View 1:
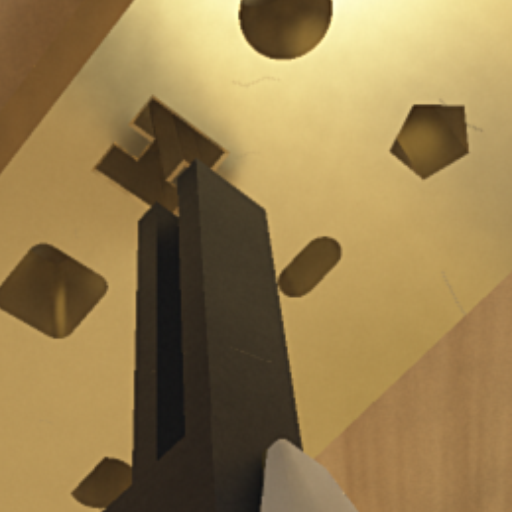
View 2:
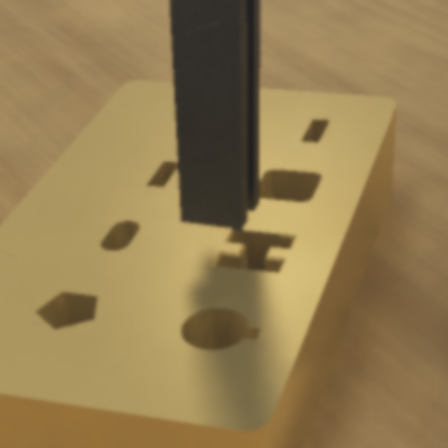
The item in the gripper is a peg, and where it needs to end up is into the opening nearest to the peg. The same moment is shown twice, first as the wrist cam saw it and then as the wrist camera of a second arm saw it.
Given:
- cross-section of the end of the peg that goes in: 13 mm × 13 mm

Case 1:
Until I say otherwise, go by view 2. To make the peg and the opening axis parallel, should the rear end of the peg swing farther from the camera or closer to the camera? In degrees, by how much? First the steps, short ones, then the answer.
If it were straight, the peg would be seen about 60° from end-on
It's seen about 65° from end-on
Its rear end leans 65 - 60 = 5° farther from the camera, so its tip points closer to the camera
=> 5 degrees closer
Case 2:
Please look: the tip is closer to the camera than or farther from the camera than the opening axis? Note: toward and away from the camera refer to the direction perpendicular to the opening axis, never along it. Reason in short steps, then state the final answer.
View 2: tip at (220, 212), opening at (254, 250)
View 1: tip at (202, 215), opening at (161, 161)
Let g be the gap along the axis, d the offset away from view 2's camera, and s the offset to the right in view 2
s ≈ -6.4 mm
In view 2 it looks 8.0 mm out along the axis: 0.84 g + 0.54 d + 0.01 s = 8.0
In view 1 it looks 8.5 mm out along the axis: 0.43 g + 0.78 d - 0.46 s = 8.5
Solving: g = 7.8 mm, d = 2.8 mm
=> Farther
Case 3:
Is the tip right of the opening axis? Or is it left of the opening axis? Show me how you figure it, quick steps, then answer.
Tip at (220, 212), opening at (254, 250)
Gap along the axis ≈ 7.8 mm
Pushed straight in, it lands at (223, 245)
Its miss has a component of 30.6 px left
Scale that way ≈ 4.75 px/mm
Offset = 30.6 / 4.75 = 6.4 mm
=> Left
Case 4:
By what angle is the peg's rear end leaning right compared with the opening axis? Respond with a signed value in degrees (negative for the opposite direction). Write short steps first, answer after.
Tip at (220, 212)
30 mm back along its center line: (217, 63)
If it were straight, that would be at (207, 69)
The difference has a component of 10.1 px right
At about 5.39 px/mm, that's 10.1 / 5.39 = 1.9 mm
Its rear end leans asin(1.9 / 30) = 4° that way, so its tip points left
=> 4
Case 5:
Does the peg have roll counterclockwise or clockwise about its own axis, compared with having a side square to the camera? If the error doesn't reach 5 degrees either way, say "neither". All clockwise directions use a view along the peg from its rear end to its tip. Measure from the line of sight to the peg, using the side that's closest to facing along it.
Clockwise
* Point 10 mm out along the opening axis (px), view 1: (167, 192)
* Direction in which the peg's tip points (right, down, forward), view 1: [-0.07, -0.64, 0.77]
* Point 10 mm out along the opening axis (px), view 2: (252, 207)
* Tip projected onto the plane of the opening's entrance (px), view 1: (195, 190)
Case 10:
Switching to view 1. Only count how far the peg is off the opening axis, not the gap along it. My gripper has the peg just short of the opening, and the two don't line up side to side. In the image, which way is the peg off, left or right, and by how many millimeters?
Right, 4.0 mm
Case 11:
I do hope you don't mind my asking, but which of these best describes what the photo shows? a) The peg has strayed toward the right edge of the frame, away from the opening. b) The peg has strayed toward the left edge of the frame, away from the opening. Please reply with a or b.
a
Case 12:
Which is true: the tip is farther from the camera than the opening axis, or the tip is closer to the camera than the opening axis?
Farther
